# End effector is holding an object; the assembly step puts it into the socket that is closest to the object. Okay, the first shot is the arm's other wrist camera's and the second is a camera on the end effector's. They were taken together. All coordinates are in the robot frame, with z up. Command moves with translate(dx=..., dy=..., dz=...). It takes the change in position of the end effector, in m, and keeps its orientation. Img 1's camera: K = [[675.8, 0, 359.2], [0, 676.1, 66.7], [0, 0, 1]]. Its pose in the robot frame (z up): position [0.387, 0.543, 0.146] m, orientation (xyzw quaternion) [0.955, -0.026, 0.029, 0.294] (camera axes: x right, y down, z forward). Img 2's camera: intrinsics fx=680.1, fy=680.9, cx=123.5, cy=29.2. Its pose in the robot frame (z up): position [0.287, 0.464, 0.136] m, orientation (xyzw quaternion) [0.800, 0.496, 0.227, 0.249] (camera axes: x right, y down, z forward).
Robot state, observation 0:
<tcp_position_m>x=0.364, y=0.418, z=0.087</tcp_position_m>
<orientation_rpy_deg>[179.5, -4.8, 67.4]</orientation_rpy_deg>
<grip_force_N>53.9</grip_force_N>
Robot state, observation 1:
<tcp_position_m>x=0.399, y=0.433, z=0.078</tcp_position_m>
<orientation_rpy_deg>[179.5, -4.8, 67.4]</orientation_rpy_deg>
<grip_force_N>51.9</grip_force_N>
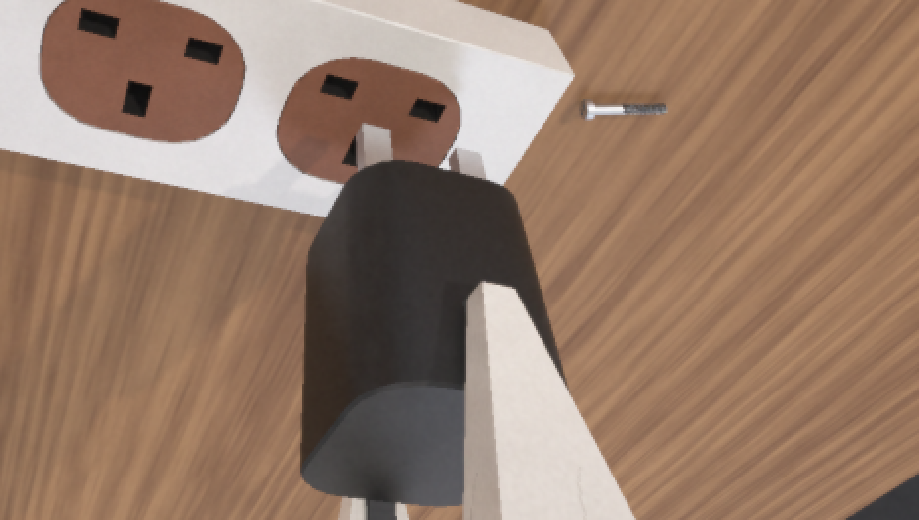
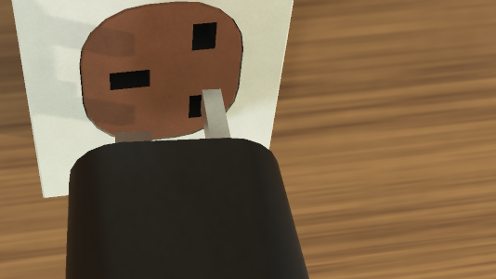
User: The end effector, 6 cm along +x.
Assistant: translate(dx=0.060, dy=0.000, dz=0.000)
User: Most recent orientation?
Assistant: [179.5, -4.8, 67.4]
